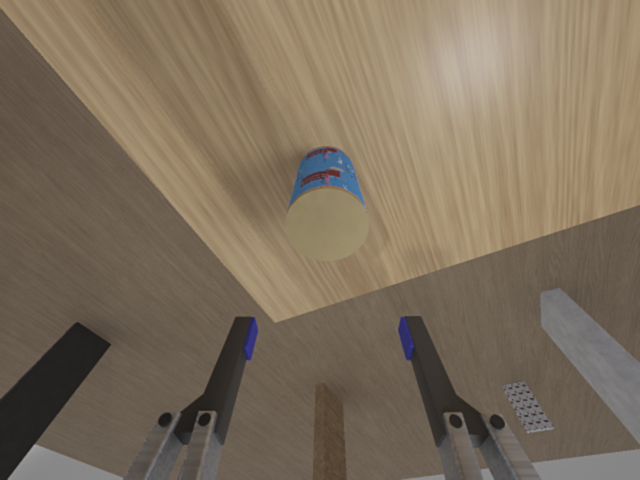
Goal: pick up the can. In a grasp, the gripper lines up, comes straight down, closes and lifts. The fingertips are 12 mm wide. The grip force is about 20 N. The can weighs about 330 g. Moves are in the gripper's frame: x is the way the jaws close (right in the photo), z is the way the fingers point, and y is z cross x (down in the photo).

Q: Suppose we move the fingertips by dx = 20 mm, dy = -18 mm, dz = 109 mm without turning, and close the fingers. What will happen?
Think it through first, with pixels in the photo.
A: Open fingertips: (303, 206) and (395, 205)
Their height above the table: 95 mm
Way in: a finger hits the can at (300, 228).
Answer: A finger hits the can on the way in.
